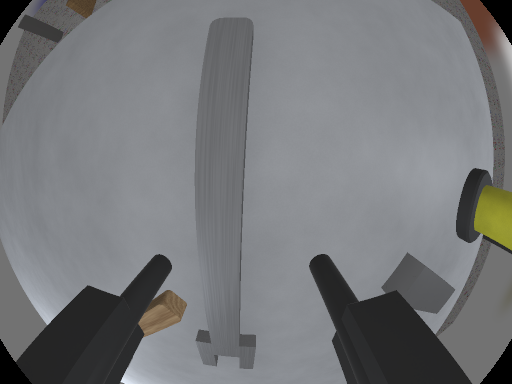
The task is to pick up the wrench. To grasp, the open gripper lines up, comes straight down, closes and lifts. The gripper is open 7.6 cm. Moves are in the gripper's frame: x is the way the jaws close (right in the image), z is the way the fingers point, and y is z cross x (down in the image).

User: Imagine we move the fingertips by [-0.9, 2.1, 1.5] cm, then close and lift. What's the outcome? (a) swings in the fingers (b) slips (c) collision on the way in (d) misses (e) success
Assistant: e
